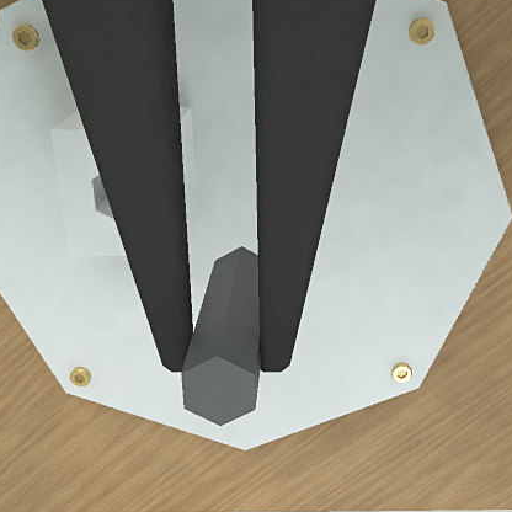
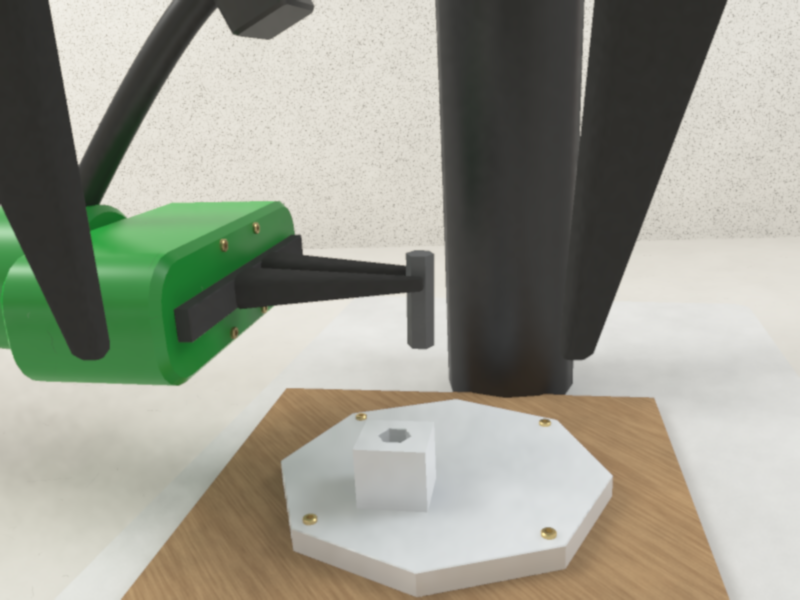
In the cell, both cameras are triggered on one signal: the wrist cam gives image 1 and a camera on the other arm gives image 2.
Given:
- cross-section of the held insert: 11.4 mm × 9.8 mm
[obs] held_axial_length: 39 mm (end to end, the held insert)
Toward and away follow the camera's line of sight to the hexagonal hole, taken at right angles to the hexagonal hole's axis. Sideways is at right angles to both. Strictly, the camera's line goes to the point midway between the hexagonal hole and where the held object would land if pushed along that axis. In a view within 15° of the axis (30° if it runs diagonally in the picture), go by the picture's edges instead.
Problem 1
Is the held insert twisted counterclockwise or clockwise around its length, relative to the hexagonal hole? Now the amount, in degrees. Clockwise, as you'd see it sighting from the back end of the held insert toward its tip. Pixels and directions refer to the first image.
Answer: 1° clockwise
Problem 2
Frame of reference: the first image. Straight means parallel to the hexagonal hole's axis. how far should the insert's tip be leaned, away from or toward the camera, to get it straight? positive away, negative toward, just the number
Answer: +2°
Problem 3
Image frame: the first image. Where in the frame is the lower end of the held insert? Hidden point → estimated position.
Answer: [242, 275]
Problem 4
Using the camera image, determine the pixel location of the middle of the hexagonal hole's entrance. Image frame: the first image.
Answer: [120, 194]
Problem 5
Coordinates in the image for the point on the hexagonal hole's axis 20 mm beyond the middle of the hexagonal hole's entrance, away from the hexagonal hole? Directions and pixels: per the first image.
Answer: [98, 225]
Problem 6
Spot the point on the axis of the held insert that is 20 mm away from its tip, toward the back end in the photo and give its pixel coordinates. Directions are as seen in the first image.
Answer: [232, 327]
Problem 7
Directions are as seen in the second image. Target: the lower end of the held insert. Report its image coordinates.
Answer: [420, 344]
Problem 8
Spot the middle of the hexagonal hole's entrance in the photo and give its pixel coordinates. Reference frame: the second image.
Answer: [394, 435]
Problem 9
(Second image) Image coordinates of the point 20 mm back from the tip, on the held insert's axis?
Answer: [420, 298]
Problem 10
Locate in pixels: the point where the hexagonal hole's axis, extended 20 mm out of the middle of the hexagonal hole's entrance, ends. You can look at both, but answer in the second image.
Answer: [392, 387]
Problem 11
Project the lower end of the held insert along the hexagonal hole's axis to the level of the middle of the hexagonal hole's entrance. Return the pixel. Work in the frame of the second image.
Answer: [423, 406]
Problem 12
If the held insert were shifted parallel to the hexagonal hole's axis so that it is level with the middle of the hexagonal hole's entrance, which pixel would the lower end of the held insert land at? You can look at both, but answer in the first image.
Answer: [250, 226]
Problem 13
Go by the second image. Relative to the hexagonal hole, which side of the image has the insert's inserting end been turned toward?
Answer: Left
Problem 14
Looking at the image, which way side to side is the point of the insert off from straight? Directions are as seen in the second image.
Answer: Left
